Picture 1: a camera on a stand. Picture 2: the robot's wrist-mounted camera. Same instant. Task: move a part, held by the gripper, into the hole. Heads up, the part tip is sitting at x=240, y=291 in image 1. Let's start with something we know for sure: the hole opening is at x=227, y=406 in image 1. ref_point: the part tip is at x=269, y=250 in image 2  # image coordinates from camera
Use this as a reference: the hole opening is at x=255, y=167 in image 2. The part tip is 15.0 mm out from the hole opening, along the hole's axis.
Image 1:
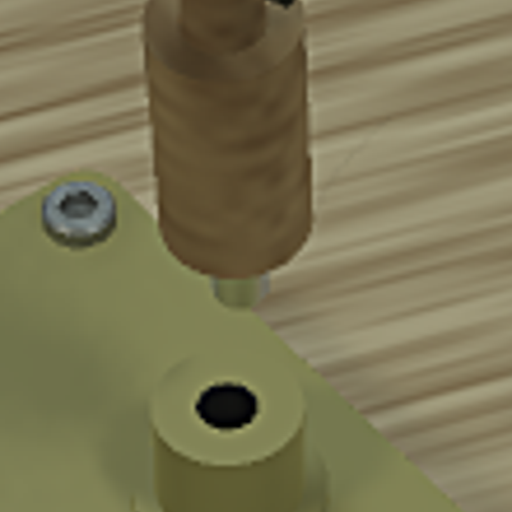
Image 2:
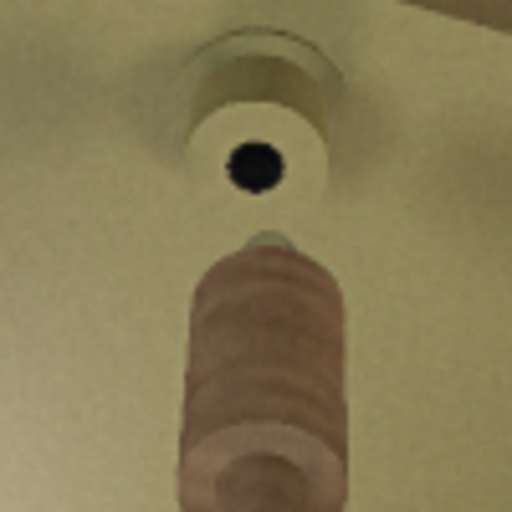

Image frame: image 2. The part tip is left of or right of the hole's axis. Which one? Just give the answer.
Right
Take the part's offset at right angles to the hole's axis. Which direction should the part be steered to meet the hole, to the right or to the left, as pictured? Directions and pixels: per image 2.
It should be steered to the left.
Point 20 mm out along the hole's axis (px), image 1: x=223, y=240
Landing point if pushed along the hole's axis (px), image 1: x=243, y=414
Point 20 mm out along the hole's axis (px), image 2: x=248, y=280
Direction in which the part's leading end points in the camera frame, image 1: [0.07, 0.56, 0.83]
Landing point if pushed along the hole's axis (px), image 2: x=274, y=167
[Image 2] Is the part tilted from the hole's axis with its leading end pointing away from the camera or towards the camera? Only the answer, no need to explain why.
Towards
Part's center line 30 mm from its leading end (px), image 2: x=262, y=477
